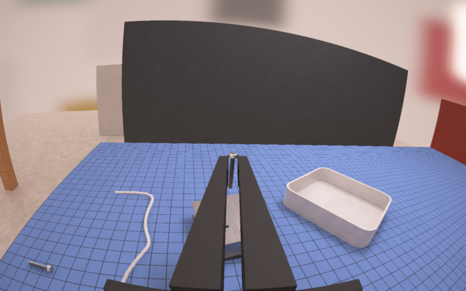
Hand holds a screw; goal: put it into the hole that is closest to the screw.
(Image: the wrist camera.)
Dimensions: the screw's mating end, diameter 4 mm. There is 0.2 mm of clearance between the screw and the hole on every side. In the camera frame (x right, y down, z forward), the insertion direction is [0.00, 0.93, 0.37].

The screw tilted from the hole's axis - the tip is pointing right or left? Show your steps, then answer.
Tip at [230, 188]
20 mm back along its center line: [232, 165]
If it were straight, that would be at [230, 167]
The difference has a component of 2.3 px right
At about 1.25 px/mm, that's 2.3 / 1.25 = 1.8 mm
Its tail end leans asin(1.8 / 20) = 5° that way, so its tip points left
Answer: left
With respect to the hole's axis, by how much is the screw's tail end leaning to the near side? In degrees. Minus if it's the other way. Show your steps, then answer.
If it were straight, the screw would be seen about 57° from end-on
It's seen about 71° from end-on
Its tail end leans 71 - 57 = 14° to the far side, so its tip points to the near side
Answer: -14
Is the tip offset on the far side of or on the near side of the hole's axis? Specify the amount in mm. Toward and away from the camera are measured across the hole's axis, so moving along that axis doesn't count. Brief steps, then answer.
Tip at [230, 188], hole at [226, 226]
Gap along the axis ≈ 44.5 mm
Pushed straight in, it lands at [230, 227]
Its miss has a component of 0.8 px to the near side
Scale that way ≈ 0.7 px/mm
Offset = 0.8 / 0.7 = 1.1 mm
Answer: near side, 1.1 mm
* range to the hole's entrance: 21.1 cm
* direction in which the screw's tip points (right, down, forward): [-0.08, 0.99, 0.13]
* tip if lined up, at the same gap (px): [226, 187]
